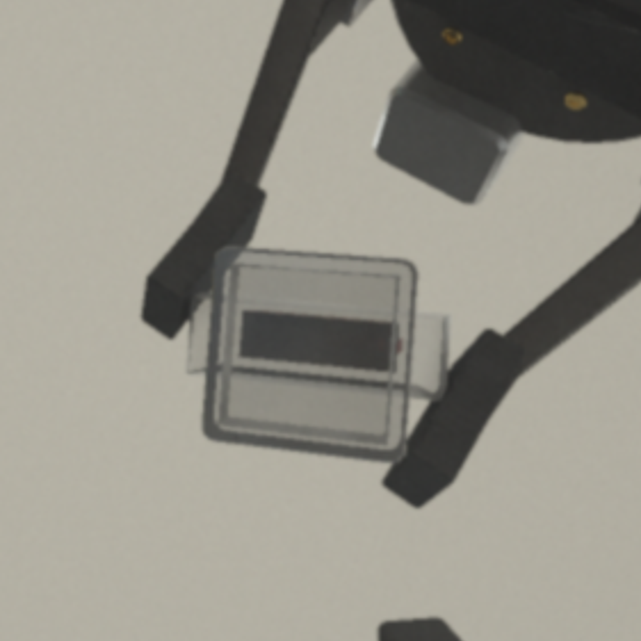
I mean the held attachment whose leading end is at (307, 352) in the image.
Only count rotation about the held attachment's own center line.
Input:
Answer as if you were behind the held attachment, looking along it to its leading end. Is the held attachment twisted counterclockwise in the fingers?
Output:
no

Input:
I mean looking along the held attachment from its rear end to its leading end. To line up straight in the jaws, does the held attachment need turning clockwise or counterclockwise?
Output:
counterclockwise

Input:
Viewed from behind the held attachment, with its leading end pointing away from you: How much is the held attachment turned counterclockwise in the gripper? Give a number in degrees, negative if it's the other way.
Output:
-28

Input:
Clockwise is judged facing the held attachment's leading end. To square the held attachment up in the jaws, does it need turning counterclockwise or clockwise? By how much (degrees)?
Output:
clockwise, 28 deg
